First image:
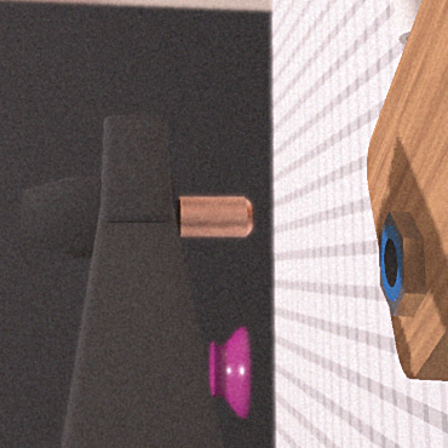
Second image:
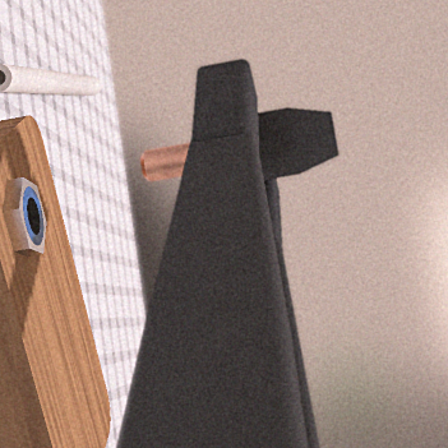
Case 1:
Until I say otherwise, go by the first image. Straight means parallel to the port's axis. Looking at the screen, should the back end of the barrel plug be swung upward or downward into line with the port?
upward

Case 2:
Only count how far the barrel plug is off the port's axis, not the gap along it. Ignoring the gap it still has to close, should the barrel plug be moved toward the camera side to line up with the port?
Yes

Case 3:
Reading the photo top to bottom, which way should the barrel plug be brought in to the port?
Toward the bottom

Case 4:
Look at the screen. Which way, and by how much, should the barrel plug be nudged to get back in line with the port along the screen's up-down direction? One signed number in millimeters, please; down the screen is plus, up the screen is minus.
+5.2 mm

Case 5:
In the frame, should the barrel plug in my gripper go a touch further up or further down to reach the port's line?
down
